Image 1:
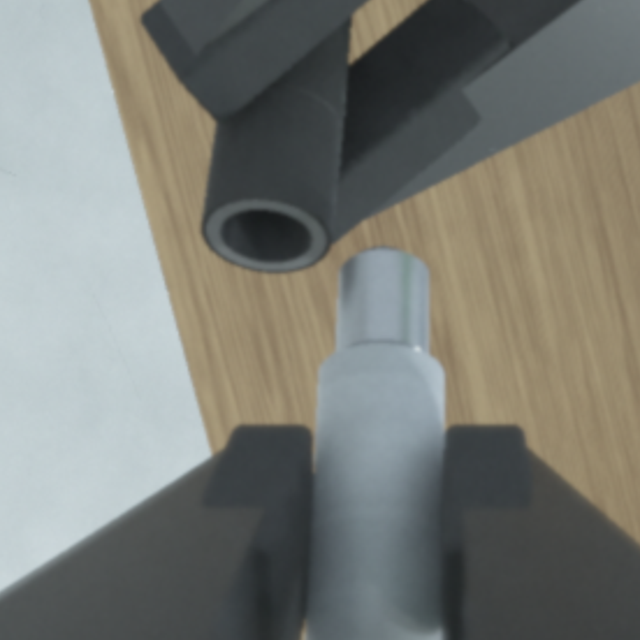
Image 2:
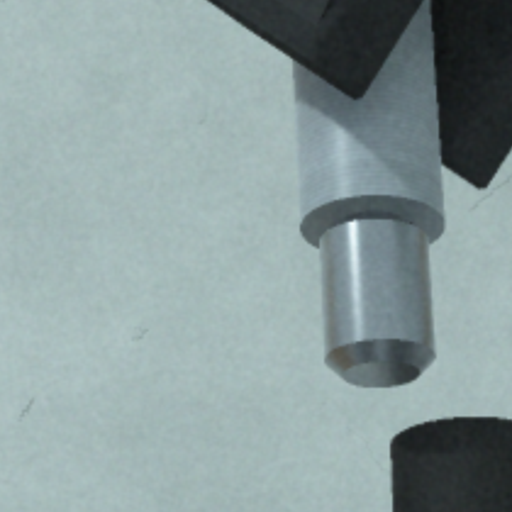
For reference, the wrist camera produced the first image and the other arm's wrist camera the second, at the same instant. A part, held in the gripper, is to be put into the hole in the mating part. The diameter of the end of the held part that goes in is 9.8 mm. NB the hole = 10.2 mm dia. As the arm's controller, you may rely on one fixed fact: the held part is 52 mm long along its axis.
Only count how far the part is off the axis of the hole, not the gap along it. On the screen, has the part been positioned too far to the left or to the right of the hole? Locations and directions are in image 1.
It has been positioned too far to the right.
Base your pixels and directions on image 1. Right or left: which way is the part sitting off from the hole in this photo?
right
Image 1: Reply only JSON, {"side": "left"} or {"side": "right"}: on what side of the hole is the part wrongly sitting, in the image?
{"side": "right"}
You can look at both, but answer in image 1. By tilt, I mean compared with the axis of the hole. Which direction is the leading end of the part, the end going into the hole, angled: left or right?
left
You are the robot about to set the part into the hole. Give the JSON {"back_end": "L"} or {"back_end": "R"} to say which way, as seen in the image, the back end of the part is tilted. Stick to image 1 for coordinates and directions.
{"back_end": "R"}
